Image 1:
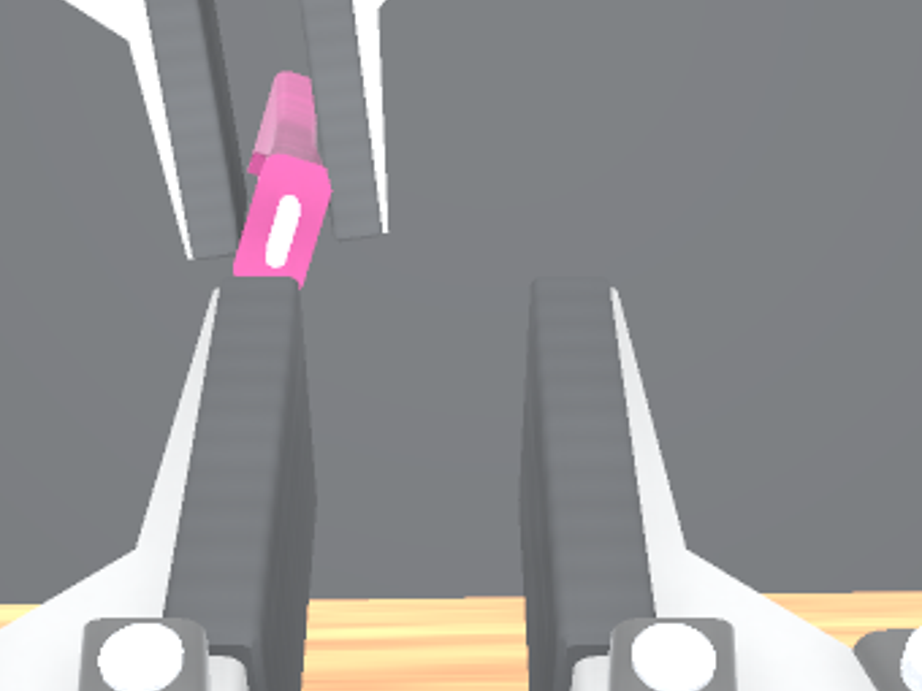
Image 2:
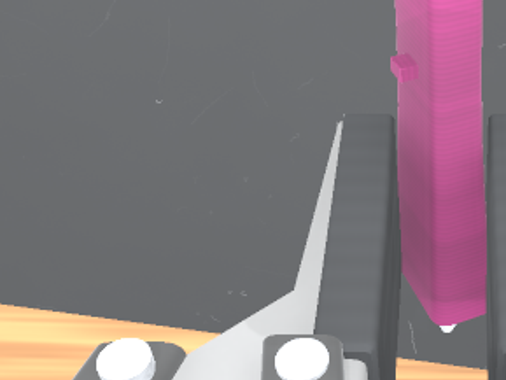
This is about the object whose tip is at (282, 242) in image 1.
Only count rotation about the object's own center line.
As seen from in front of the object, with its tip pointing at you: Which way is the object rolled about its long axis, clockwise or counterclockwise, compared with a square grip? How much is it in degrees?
25 degrees clockwise
